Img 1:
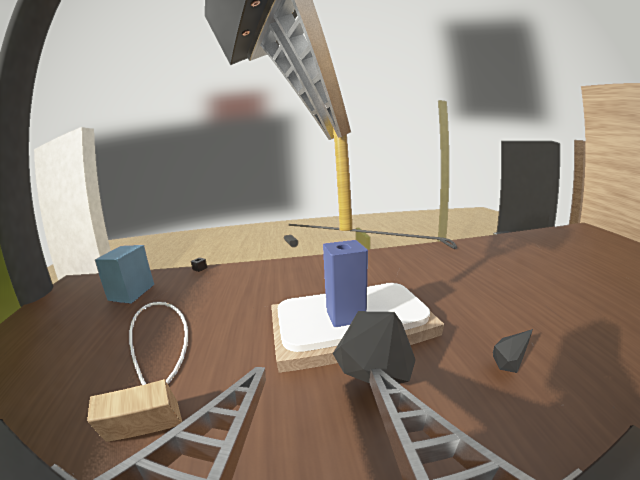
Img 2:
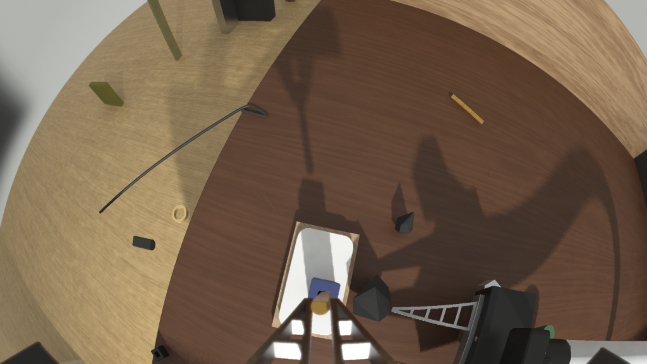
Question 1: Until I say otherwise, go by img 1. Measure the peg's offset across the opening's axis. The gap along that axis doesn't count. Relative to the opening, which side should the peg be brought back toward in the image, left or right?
Left
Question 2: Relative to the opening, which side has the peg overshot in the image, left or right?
Right
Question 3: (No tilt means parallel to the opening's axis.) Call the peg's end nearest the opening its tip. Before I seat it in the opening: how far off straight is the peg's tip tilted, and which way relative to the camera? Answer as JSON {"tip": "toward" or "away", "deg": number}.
{"tip": "toward", "deg": 5}
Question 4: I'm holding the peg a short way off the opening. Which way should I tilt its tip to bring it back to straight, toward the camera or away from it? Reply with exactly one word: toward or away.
away
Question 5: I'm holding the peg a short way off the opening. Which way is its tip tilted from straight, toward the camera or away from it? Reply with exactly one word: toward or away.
toward
